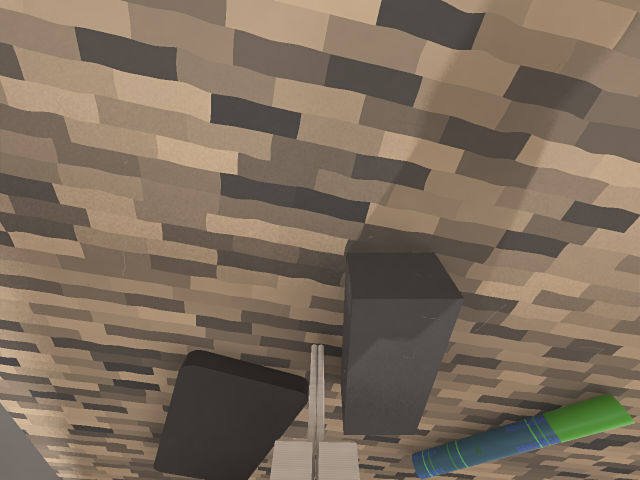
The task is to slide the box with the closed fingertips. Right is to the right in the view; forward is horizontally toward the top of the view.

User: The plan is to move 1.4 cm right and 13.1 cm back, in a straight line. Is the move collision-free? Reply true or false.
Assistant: true

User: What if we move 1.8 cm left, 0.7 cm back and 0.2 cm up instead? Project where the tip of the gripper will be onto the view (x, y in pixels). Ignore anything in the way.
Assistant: (283, 366)

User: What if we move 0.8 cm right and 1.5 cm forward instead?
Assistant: (334, 334)
